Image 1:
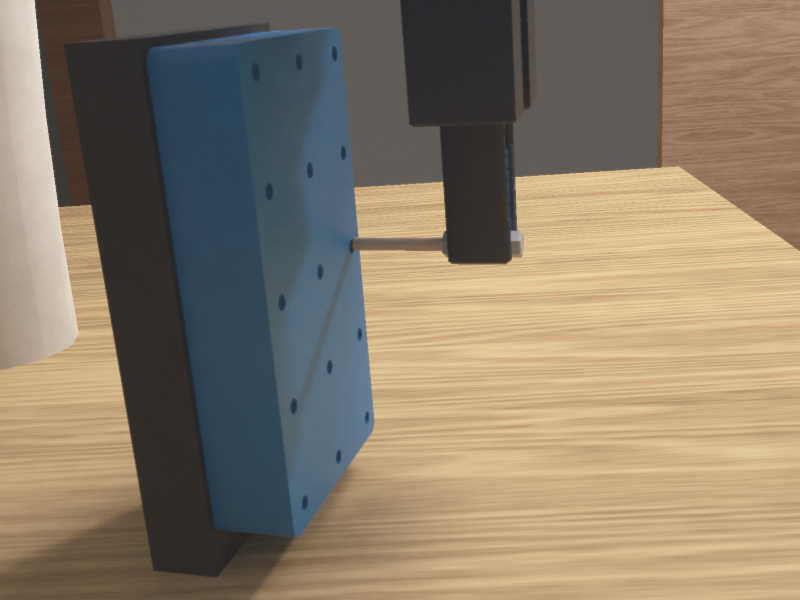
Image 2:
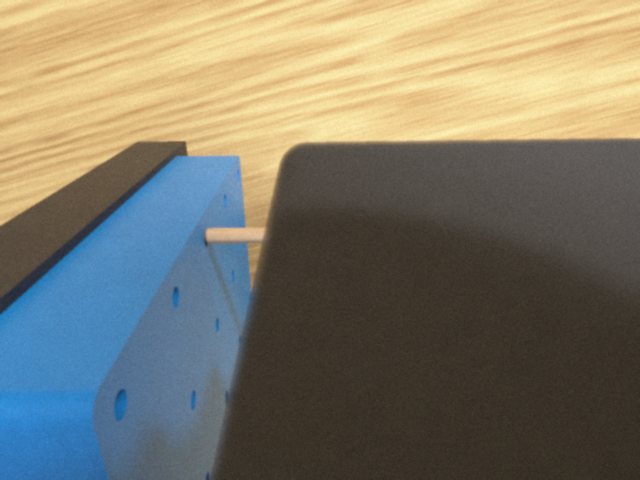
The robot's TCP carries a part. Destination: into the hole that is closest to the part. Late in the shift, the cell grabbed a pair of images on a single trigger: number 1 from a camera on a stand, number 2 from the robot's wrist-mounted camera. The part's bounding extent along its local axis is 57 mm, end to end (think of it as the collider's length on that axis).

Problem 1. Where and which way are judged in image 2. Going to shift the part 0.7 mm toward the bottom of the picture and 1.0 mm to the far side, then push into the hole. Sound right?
Yes. It's already straight, so go ahead.

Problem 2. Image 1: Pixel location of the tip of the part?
[353, 244]

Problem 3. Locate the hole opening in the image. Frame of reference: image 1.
[351, 246]

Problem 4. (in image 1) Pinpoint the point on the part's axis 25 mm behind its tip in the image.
[425, 244]

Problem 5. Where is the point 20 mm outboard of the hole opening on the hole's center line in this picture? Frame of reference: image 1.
[409, 246]

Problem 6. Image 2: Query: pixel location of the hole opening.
[206, 238]

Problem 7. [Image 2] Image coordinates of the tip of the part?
[205, 236]

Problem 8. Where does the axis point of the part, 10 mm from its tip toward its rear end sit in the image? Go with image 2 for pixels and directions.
[241, 235]

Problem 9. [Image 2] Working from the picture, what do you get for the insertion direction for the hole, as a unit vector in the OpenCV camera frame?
[-1.00, 0.02, -0.02]

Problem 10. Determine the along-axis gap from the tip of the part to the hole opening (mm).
0.1

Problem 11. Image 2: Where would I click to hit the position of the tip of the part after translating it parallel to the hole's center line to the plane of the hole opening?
[205, 236]

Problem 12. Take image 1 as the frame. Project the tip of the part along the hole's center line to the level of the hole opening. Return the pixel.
[352, 244]
